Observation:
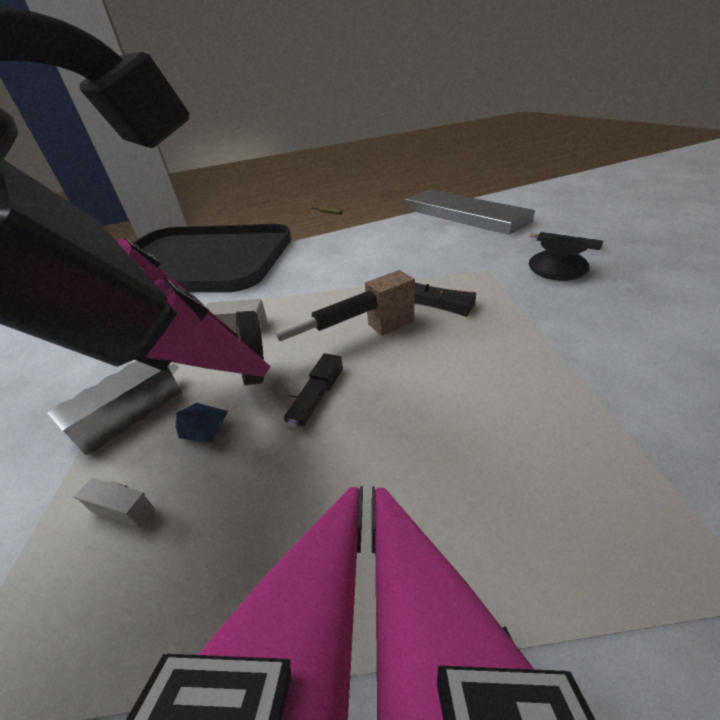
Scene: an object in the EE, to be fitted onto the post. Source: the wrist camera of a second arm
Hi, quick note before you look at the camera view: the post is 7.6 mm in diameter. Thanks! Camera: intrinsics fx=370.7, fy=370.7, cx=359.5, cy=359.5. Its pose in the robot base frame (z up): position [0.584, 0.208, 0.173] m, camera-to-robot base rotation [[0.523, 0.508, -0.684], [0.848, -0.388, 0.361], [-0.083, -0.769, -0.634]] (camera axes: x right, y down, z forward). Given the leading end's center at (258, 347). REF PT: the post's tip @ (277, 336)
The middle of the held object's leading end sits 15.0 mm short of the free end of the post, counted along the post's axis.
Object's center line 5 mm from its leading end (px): (250, 347)
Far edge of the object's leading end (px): (255, 348)
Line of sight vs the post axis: 79.0 degrees
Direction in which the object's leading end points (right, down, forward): [0.93, -0.11, 0.36]
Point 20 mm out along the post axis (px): (249, 347)
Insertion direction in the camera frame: [0.85, -0.39, 0.36]
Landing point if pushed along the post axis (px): (279, 338)
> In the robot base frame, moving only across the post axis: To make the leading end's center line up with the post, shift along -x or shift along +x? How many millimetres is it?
-x, 4.9 mm
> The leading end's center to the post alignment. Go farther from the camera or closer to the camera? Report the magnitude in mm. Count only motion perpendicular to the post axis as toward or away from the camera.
Unclear from this view: somewhere between 4.0 mm closer and 11.0 mm farther. A closer look or another angle would help.
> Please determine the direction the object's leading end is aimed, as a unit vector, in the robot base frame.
[0.19, 0.96, -0.22]
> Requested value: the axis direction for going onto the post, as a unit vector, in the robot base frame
[0.00, 1.00, 0.00]
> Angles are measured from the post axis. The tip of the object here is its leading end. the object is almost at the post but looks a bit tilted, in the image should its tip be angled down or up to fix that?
its tip should be angled up.
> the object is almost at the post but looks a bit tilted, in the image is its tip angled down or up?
its tip is angled down.
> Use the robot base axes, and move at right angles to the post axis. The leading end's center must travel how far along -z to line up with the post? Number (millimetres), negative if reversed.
1.2
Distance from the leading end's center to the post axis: 5.0 mm
